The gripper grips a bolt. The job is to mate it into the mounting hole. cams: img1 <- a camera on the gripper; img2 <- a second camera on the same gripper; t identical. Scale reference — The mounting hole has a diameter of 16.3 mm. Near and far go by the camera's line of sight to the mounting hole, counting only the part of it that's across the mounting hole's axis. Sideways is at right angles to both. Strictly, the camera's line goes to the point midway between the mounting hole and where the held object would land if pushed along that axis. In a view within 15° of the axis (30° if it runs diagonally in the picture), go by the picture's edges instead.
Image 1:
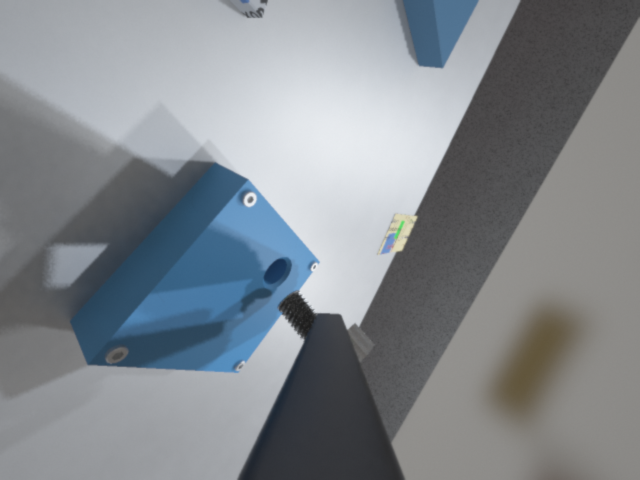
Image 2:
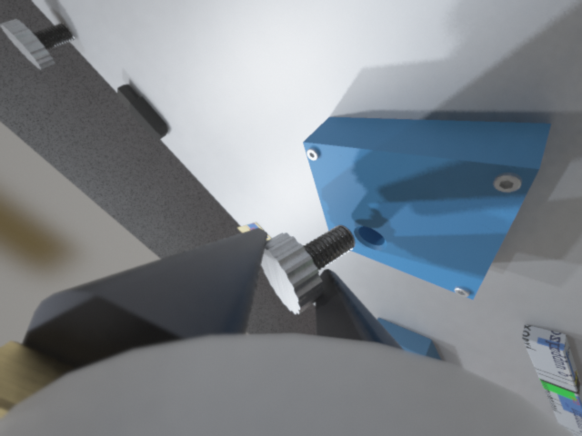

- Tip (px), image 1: x=288, y=299
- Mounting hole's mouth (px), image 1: x=278, y=273
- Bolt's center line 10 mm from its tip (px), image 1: x=299, y=313
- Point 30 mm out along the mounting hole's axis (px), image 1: x=318, y=303
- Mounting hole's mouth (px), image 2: x=369, y=238
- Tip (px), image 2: x=345, y=236
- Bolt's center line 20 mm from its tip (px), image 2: x=318, y=253
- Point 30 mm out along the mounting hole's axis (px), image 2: x=344, y=278
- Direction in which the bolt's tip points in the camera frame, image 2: [0.82, -0.42, 0.39]
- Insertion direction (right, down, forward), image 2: [0.59, -0.68, 0.42]
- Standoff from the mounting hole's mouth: 9 mm
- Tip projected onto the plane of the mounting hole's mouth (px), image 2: x=353, y=225
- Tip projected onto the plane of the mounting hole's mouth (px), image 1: x=277, y=290
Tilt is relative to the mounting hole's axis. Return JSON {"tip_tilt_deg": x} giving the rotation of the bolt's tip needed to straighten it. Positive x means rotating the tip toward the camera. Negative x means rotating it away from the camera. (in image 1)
{"tip_tilt_deg": -16}
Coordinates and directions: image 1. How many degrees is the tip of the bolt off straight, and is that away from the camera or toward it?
16°, toward the camera
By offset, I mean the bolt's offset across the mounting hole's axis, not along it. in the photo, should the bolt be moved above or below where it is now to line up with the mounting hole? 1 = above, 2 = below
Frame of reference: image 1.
1
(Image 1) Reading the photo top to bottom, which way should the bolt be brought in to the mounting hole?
Toward the top
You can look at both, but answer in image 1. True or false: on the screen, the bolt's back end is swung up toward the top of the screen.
False
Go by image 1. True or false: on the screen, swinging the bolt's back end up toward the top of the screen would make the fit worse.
False
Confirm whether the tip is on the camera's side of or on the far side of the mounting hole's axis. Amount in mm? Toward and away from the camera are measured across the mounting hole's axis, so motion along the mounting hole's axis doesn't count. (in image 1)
10 mm to the far side
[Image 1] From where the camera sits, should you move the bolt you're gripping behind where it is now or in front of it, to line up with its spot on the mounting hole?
In front
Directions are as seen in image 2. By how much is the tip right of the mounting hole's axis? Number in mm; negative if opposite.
-12
